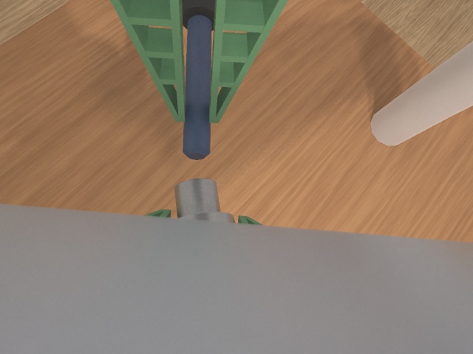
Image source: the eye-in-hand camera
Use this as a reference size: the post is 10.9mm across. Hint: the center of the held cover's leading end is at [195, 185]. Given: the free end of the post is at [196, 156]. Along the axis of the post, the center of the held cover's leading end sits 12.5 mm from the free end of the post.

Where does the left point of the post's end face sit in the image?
[187, 156]

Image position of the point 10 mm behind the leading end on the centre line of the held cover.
[198, 211]

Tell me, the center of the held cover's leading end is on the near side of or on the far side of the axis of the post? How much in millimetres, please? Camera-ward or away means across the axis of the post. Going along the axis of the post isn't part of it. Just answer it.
near side, 1.6 mm

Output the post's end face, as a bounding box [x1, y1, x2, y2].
[187, 153, 205, 159]

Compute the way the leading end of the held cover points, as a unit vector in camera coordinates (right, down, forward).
[-0.16, -0.93, 0.32]

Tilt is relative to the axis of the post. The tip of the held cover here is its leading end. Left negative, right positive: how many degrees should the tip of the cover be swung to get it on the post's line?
8°

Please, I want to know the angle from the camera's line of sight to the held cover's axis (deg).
72°
